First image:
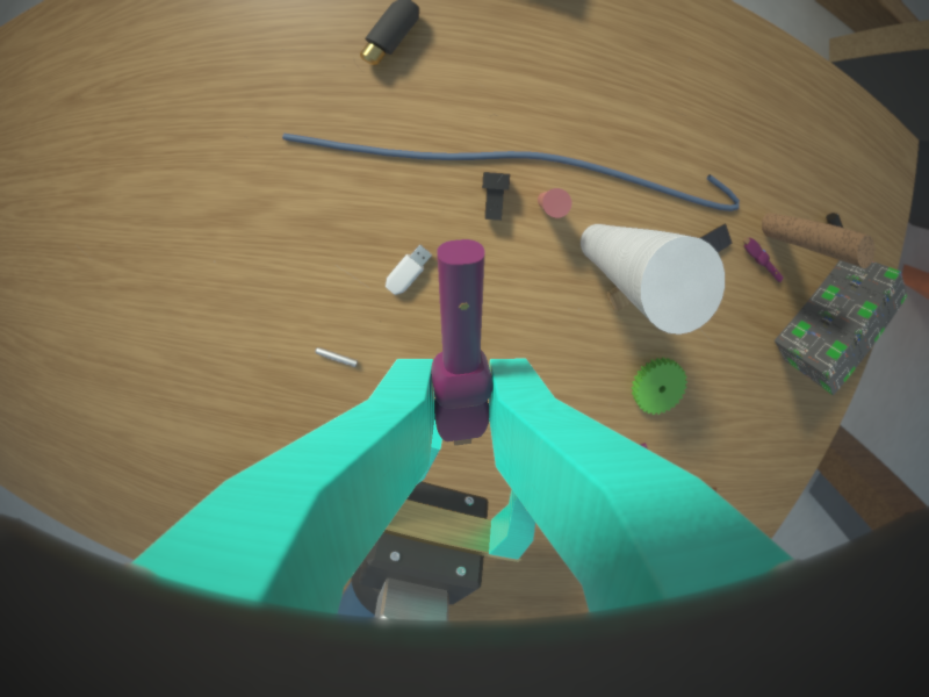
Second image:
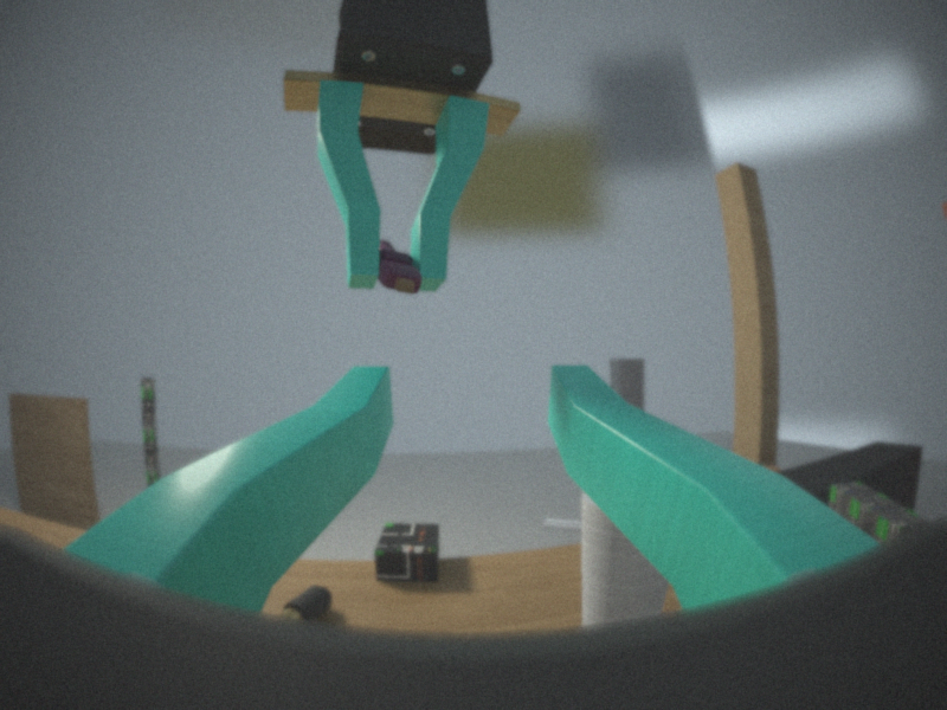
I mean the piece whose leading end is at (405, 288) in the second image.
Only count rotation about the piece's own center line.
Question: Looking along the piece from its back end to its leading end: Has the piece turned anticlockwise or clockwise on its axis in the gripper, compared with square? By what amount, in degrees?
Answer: 8 deg anticlockwise
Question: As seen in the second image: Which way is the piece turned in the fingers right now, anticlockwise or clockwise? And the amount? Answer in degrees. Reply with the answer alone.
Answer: 8 deg clockwise
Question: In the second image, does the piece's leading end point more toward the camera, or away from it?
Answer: toward
